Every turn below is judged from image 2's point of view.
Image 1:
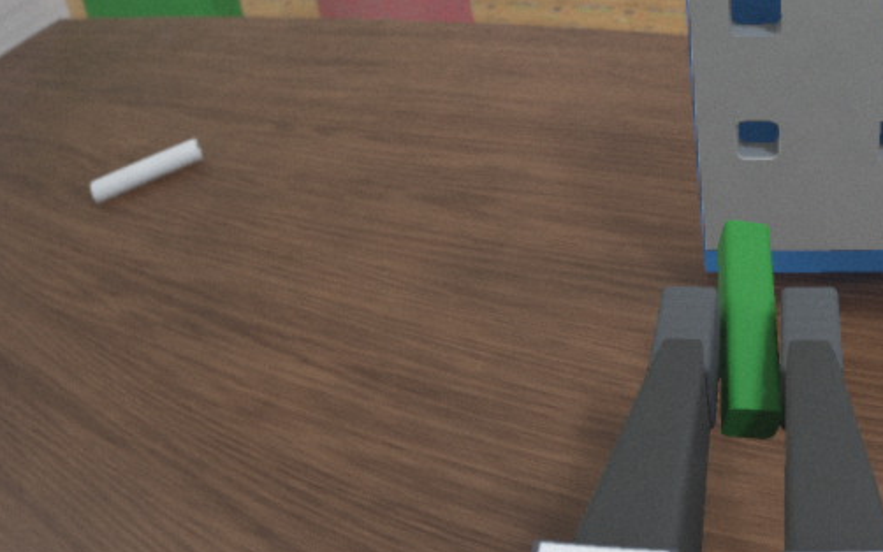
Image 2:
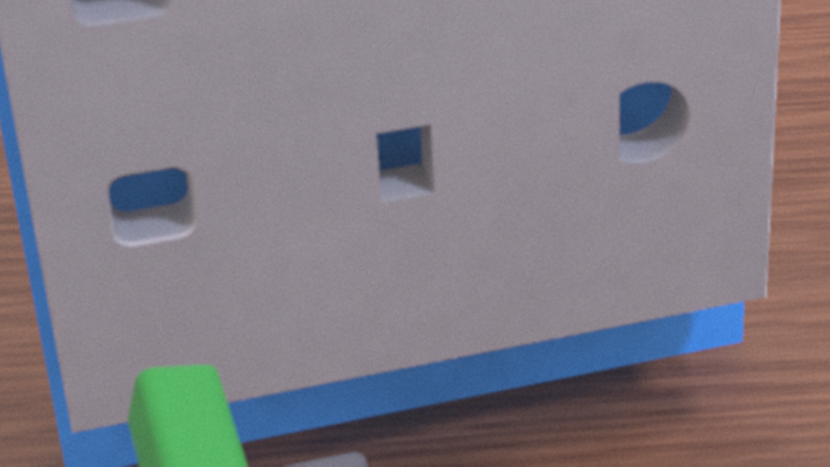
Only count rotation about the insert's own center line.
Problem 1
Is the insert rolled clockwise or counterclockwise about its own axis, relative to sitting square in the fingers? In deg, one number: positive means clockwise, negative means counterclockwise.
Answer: 14.8
